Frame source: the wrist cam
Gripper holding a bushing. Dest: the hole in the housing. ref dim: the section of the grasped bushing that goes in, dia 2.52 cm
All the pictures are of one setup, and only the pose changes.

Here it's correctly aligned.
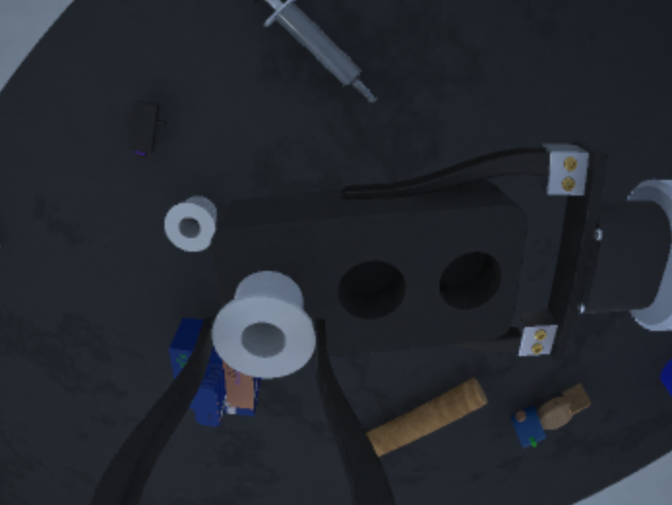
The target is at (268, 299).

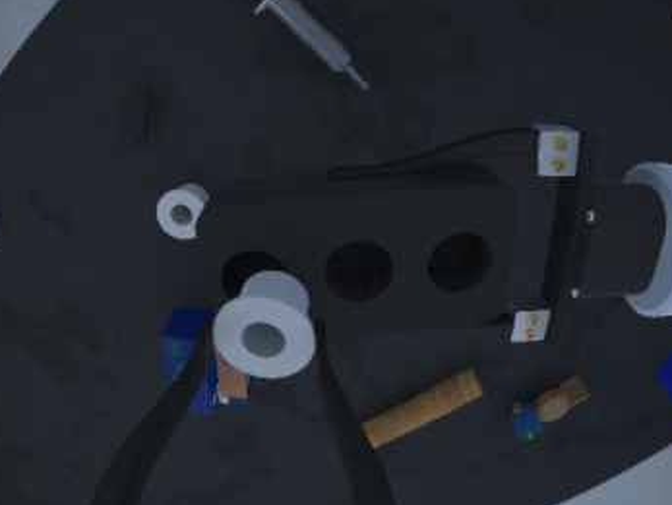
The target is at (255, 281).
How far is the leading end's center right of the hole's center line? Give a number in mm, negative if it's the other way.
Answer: 8.2

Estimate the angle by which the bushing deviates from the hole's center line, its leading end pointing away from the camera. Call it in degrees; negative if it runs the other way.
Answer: -1

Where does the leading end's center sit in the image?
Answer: (274, 300)

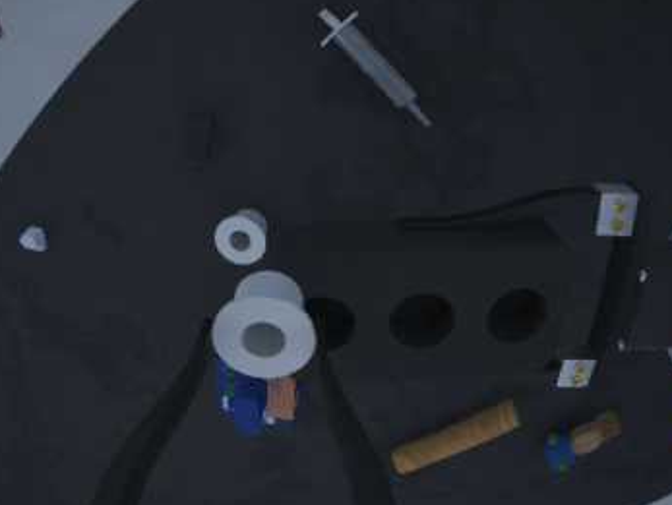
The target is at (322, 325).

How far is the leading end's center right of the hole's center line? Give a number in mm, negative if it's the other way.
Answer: -21.5

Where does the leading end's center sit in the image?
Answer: (268, 300)

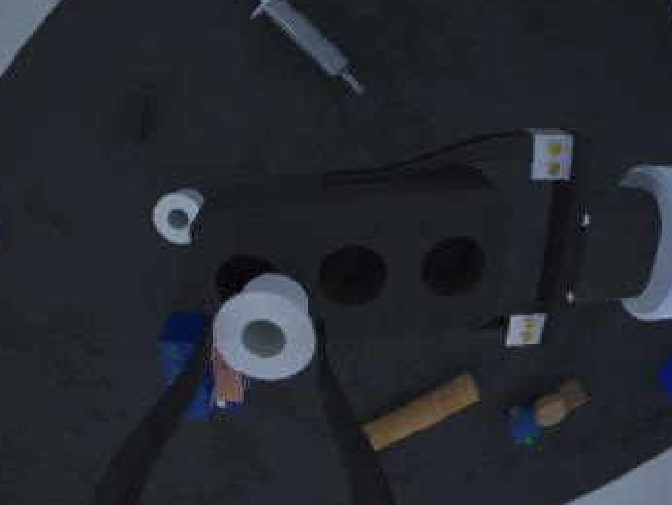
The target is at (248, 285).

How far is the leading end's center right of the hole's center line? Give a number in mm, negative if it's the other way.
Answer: 10.5

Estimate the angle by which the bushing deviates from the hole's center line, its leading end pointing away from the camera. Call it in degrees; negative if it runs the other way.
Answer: 4

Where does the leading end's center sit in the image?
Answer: (274, 304)

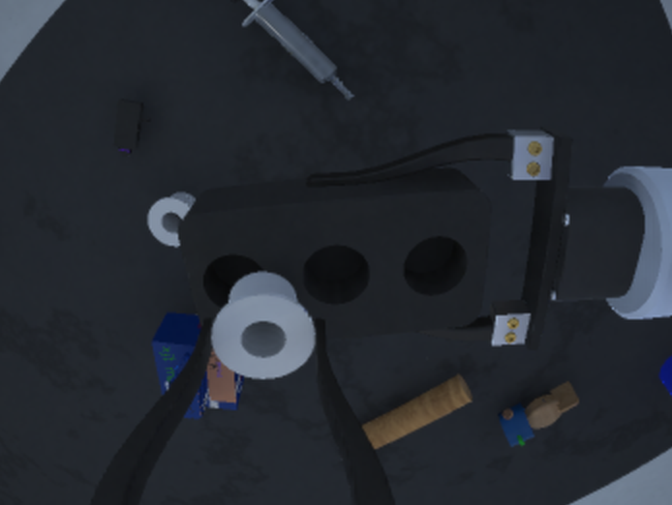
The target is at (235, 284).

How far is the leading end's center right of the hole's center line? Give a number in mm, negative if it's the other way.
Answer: 11.5

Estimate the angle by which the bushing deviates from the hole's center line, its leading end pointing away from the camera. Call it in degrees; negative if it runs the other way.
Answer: 3

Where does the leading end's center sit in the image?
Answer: (262, 302)

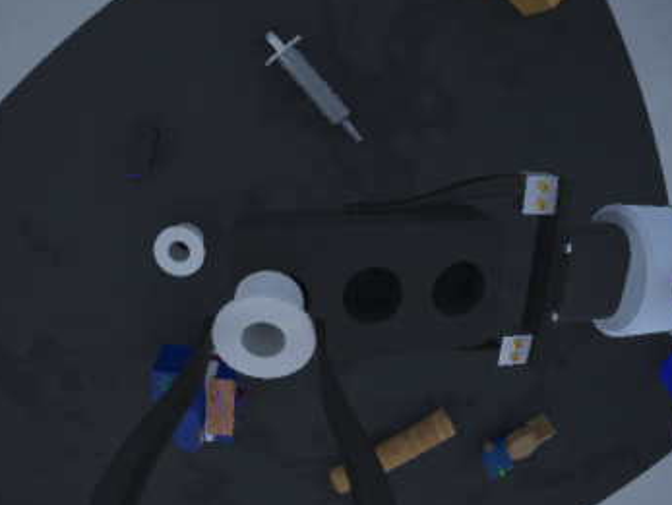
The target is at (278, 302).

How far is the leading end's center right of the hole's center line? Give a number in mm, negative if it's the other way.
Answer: -3.6

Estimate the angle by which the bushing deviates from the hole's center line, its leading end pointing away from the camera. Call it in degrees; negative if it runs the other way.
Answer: -8

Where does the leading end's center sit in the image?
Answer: (268, 300)

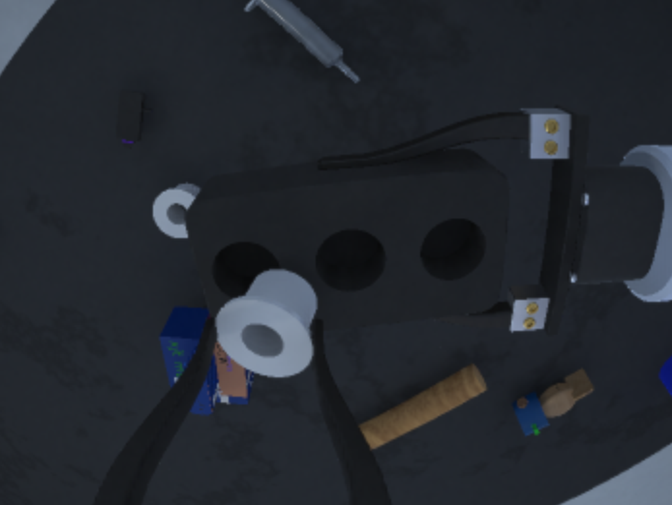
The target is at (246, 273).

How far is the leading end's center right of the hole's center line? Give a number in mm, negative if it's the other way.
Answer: 15.1

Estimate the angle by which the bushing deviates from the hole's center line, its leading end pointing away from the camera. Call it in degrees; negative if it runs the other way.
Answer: -7

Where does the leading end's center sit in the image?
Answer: (283, 298)

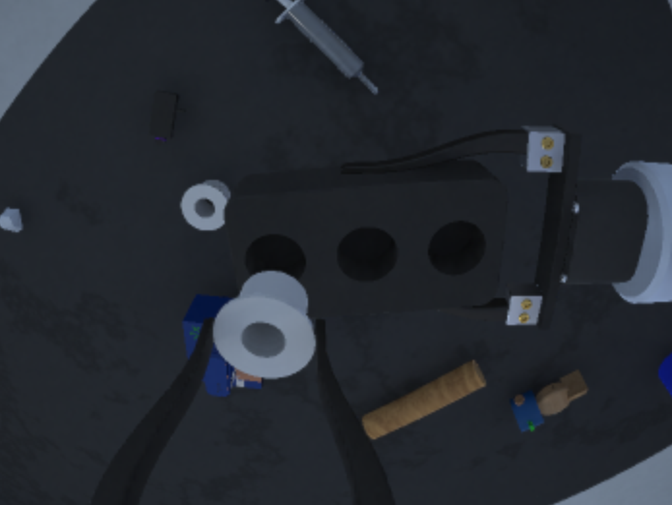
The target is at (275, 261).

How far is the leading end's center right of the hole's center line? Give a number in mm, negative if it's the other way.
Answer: 2.4

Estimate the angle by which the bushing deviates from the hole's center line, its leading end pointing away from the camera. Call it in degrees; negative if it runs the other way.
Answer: -1

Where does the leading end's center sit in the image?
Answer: (273, 300)
